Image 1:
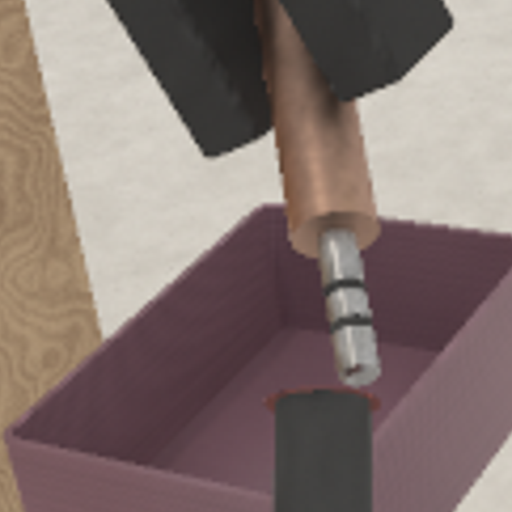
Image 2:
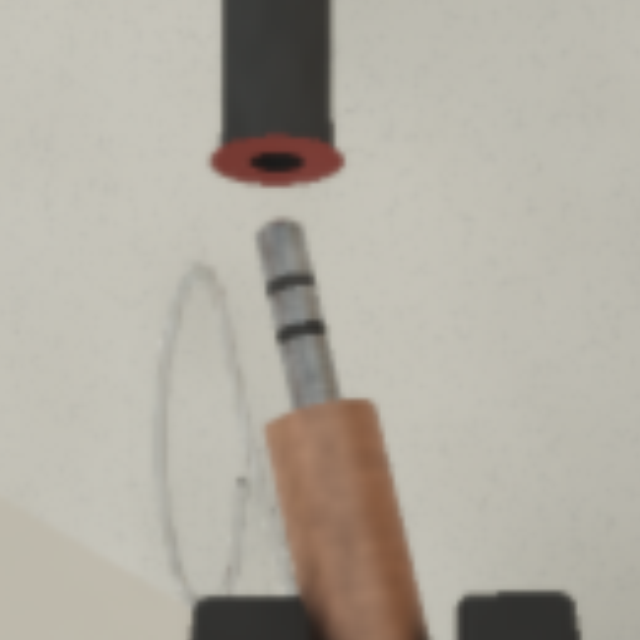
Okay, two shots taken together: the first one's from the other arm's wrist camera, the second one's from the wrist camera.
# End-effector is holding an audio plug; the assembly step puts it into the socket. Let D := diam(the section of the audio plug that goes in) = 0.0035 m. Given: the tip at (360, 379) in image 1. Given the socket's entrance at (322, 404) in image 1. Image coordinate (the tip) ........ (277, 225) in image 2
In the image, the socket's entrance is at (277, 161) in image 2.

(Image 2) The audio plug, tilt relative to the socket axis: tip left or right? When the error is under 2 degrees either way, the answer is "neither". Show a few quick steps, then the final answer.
Tip at (277, 225)
20 mm back along its center line: (339, 504)
If it were straight, that would be at (277, 510)
The difference has a component of 62.0 px right
At about 15.12 px/mm, that's 62.0 / 15.12 = 4.1 mm
Its rear end leans asin(4.1 / 20) = 12° that way, so its tip points left
=> left

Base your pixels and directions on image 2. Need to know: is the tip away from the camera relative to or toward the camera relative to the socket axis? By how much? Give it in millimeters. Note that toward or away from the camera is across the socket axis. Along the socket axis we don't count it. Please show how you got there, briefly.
Image 2: tip at (277, 225), socket at (277, 161)
Image 1: tip at (360, 379), socket at (322, 404)
Let g be the gap along the axis, d the offset away from image 2's camera, and s the offset to the right in image 2
s ≈ 0.0 mm
In image 2 it looks 4.4 mm out along the axis: 0.93 g + 0.36 d = 4.4
In image 1 it looks 3.1 mm across the axis (right is positive): 0.72 d - 0.69 s = 3.1
Solving: g = 3.1 mm, d = 4.3 mm
=> away, 4.3 mm
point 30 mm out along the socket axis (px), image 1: (322, 69)
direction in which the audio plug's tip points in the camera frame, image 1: [0.14, 0.88, -0.45]
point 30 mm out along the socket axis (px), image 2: (276, 606)
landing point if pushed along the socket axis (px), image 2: (277, 184)
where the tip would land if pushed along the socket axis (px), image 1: (360, 414)

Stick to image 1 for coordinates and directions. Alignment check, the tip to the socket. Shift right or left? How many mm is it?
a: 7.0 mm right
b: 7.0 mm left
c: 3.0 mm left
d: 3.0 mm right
c

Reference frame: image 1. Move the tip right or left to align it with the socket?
left
